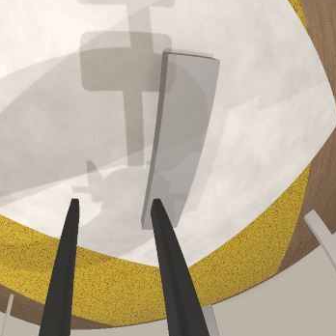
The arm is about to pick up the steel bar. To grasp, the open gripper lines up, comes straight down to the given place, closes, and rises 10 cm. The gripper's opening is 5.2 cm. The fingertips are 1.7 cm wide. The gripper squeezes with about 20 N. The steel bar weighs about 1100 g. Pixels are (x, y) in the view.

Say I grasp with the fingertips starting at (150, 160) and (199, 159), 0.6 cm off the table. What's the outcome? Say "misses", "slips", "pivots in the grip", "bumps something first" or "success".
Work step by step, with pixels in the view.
Way in: clear.
The fingers overlap it by 1.0 cm from their tips.
Width at the pads: 4.3 cm
Once gripped, the pads press on it head-on.
Weight: about 1100 g
Center of mass: (174, 160), 0.1 cm horizontally from the middle of where it's gripped
The pads can hold that.
Answer: success
